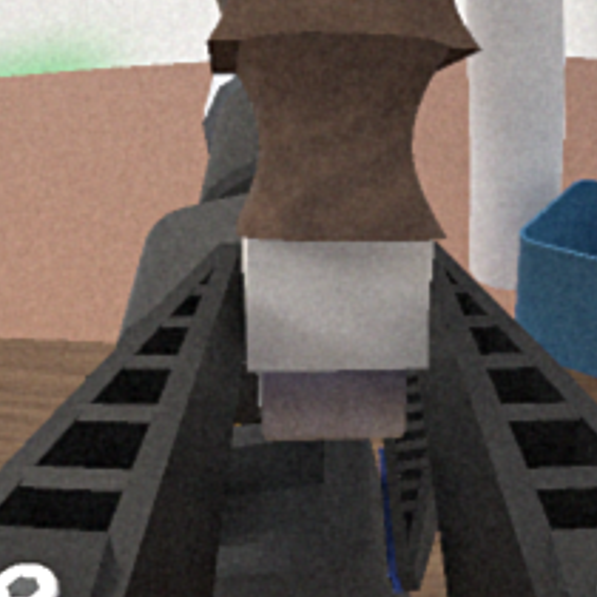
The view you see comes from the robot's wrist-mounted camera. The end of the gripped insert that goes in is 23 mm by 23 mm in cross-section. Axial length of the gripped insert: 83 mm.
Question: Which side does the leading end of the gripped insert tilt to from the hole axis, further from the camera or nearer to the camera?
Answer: nearer
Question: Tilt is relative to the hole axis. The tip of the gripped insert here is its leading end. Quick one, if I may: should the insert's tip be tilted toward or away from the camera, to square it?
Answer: Away
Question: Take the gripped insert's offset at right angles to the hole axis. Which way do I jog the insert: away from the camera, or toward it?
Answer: toward
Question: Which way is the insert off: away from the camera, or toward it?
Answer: away
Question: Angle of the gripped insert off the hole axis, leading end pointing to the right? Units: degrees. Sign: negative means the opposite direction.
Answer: -17.6
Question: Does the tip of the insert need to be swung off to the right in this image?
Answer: Yes.
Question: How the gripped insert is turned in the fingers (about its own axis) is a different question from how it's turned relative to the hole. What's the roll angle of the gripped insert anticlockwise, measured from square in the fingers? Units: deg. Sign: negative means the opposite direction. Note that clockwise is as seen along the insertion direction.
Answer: +6.9
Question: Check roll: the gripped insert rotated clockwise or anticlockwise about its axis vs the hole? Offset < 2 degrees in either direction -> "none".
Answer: anticlockwise
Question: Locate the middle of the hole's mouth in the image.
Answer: x=253, y=490
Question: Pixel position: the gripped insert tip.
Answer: x=326, y=420
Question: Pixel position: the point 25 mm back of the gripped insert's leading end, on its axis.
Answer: x=328, y=278
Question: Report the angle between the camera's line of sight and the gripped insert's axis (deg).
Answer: 73.1
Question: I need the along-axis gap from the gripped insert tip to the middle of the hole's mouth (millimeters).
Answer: 8.8
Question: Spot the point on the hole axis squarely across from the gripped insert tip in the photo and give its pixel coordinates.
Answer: x=239, y=455
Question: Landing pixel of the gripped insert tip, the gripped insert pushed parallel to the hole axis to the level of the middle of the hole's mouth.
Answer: x=337, y=456
